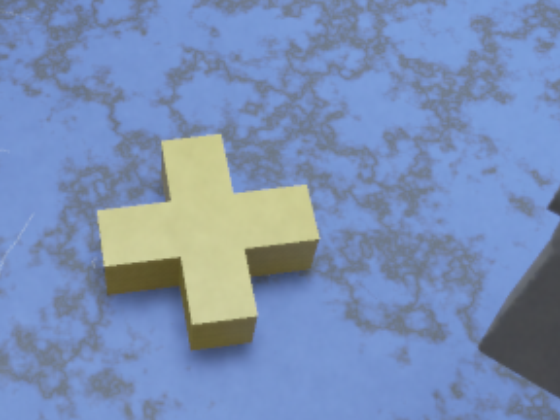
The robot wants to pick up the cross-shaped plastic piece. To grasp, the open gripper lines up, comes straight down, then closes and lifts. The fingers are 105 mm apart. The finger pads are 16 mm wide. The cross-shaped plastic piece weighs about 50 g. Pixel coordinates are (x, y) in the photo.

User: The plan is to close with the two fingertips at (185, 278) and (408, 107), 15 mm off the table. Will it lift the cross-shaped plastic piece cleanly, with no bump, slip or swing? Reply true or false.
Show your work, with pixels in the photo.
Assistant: Way in: a finger hits the cross-shaped plastic piece at (201, 287).
Answer: false
